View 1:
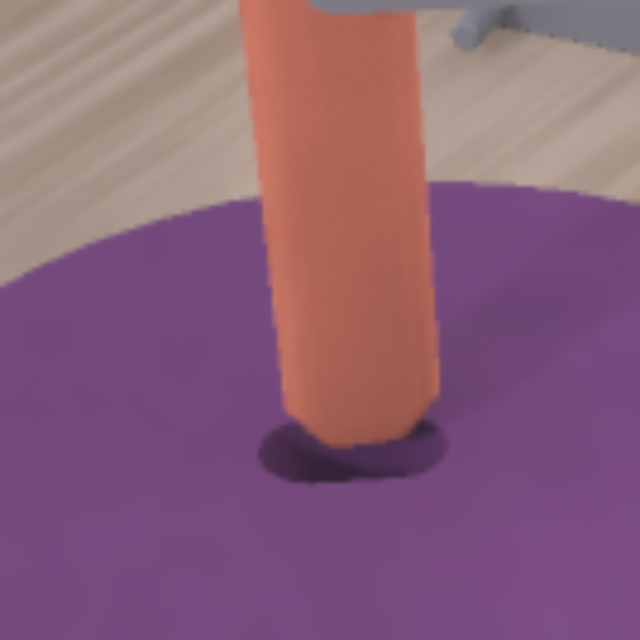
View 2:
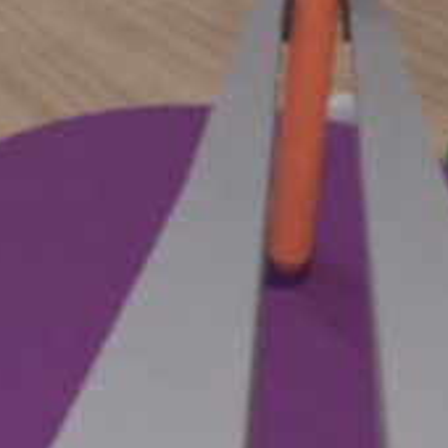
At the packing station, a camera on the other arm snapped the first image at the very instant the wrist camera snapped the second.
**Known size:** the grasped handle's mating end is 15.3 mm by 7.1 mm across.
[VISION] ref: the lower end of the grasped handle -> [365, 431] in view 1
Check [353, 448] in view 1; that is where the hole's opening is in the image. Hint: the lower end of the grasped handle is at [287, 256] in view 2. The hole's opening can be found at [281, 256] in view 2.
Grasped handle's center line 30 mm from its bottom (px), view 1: [339, 144]
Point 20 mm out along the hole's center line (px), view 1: [346, 267]
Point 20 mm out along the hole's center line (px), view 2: [287, 161]
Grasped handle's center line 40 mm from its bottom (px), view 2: [310, 47]
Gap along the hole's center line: 1.1 mm
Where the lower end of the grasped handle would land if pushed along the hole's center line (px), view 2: [287, 261]
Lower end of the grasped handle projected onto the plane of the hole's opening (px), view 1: [366, 440]

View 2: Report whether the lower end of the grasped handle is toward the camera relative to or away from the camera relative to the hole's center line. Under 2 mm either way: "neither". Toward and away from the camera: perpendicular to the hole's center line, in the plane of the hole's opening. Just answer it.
neither

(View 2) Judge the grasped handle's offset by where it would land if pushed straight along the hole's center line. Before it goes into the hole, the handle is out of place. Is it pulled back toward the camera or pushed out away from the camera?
Pulled back

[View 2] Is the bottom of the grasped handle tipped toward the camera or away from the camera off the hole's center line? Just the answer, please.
Toward

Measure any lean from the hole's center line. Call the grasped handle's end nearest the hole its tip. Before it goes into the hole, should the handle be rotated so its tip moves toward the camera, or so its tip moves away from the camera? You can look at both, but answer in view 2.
It should be rotated so its tip moves away from the camera.

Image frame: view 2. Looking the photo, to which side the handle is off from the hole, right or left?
Right

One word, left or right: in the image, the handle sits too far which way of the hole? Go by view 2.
right

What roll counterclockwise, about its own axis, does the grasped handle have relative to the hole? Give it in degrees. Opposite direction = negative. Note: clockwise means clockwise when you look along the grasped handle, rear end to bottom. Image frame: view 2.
+4

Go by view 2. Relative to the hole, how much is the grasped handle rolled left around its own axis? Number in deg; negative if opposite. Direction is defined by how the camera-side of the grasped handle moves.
-4

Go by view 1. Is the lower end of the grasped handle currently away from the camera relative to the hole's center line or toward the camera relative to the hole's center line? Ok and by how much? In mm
Away, 1.2 mm

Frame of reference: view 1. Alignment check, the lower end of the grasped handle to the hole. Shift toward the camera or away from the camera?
Toward
